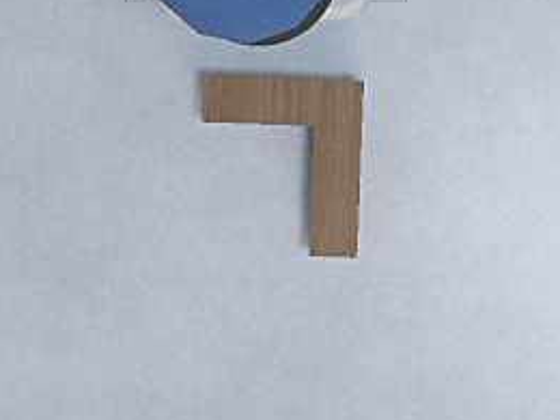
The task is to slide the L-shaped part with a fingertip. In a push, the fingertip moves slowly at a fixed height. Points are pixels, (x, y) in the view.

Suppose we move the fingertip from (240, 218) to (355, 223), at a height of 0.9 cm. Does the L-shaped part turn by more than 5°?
Yes.
